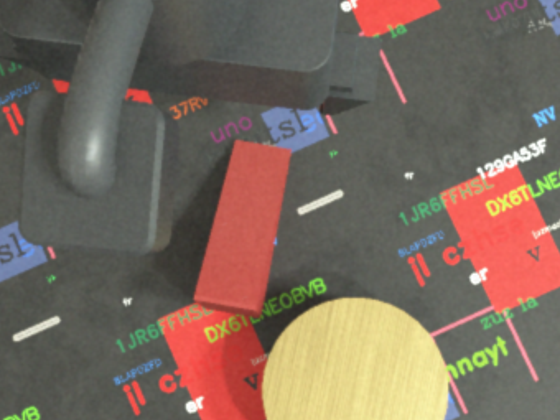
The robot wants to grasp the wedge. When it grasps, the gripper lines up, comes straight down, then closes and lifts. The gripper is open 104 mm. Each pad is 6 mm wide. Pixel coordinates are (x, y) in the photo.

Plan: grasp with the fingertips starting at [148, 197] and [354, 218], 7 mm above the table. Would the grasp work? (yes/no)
yes
